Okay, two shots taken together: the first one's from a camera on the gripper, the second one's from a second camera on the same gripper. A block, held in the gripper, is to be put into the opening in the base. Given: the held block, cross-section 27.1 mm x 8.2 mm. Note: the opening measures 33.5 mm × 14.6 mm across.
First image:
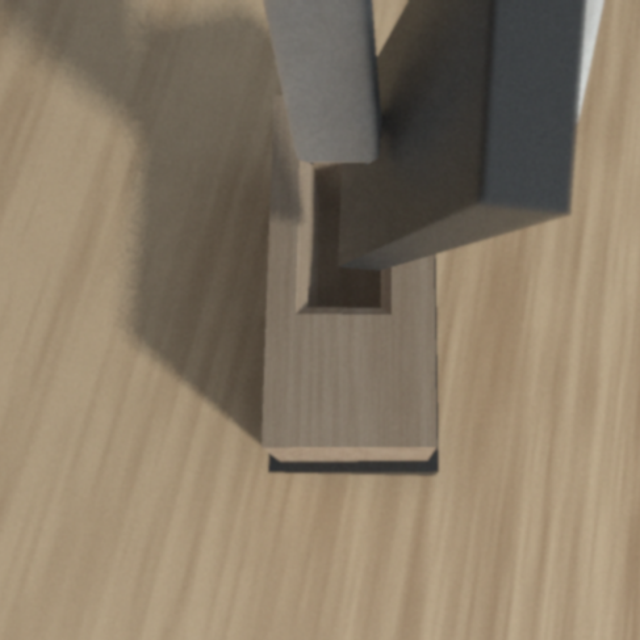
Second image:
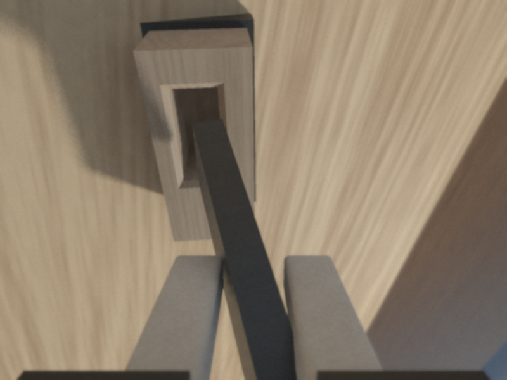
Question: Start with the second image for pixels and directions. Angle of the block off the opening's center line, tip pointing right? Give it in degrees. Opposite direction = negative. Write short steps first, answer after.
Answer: Tip at [209, 154]
50 mm back along its center line: [255, 321]
If it were straight, that would be at [202, 295]
The difference has a component of 60.6 px right
At about 5.04 px/mm, that's 60.6 / 5.04 = 12.0 mm
Its back end leans asin(12.0 / 50) = 14° that way, so its tip points left
Answer: -14
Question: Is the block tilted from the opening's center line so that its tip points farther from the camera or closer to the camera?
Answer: closer
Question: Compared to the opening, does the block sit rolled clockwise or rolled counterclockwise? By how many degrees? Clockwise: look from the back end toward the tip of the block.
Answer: clockwise, 1°
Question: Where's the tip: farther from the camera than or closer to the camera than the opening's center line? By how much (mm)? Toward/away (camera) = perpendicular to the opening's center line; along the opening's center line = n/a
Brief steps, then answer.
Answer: The second image: tip at [209, 154], opening at [199, 140]
The first image: tip at [362, 195], opening at [344, 224]
Let g be the gap along the axis, d the offset away from the second image's camera, and s the offset to the right in the second image
s ≈ 3.6 mm
In the second image it looks 3.7 mm out along the axis: 0.47 g + 0.88 d - 0.03 s = 3.7
In the first image it looks 5.1 mm out along the axis: 0.42 g - 0.87 d - 0.25 s = 5.1
Solving: g = 11.0 mm, d = -1.6 mm
Answer: closer, 1.6 mm
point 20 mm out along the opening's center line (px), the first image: [339, 175]
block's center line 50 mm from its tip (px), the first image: [436, 126]
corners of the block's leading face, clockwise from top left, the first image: [346, 119], [385, 124], [378, 267], [340, 264]
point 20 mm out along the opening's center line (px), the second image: [195, 174]
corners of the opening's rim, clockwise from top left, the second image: [168, 91], [217, 89], [224, 181], [183, 183]
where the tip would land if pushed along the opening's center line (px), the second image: [210, 137]
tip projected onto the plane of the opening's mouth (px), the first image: [363, 220]
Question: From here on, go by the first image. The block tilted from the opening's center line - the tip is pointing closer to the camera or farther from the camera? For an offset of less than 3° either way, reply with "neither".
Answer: farther
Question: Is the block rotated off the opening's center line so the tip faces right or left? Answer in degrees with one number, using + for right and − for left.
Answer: -10
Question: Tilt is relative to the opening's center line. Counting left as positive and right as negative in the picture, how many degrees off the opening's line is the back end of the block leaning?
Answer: -10°
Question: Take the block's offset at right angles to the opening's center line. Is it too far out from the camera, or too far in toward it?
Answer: Too far out from the camera, 0.7 mm.
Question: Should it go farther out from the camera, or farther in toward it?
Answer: Farther in toward the camera, 0.7 mm.
